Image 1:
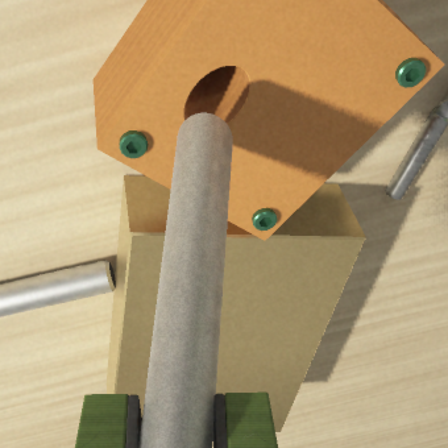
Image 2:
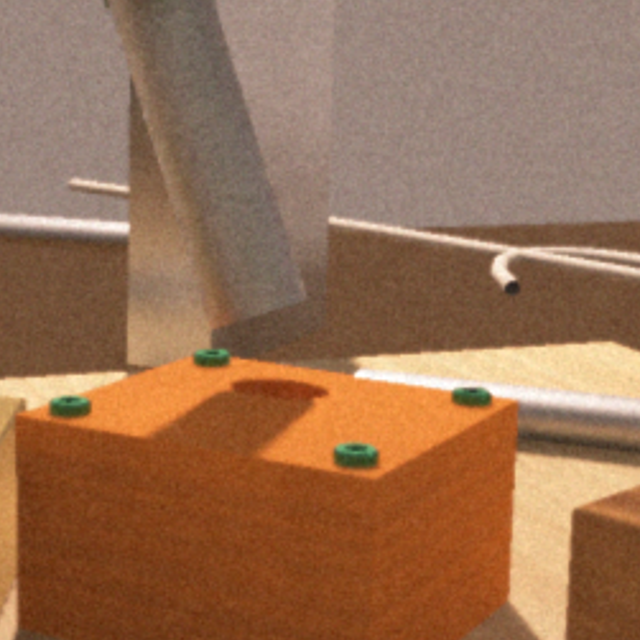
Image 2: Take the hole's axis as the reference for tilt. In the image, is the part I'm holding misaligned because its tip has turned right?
Yes
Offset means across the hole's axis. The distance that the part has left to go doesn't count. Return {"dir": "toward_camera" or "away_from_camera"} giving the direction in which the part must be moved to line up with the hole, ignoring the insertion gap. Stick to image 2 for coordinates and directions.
{"dir": "toward_camera"}
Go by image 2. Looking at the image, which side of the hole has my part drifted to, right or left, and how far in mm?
Left, 3.3 mm
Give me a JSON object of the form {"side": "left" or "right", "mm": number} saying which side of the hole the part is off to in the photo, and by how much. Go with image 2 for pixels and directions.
{"side": "left", "mm": 3.3}
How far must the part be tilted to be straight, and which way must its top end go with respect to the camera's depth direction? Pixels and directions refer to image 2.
11 degrees, top end toward the camera
